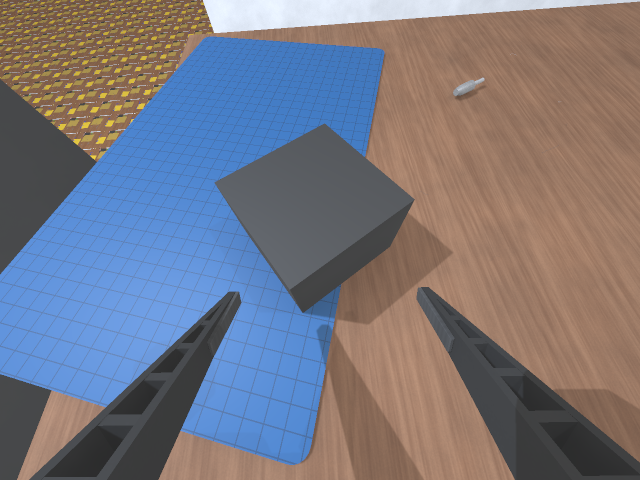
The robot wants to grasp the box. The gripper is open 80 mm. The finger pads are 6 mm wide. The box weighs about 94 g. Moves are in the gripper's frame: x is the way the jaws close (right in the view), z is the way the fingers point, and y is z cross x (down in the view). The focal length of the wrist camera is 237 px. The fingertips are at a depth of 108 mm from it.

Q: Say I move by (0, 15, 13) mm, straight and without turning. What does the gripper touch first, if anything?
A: Nothing
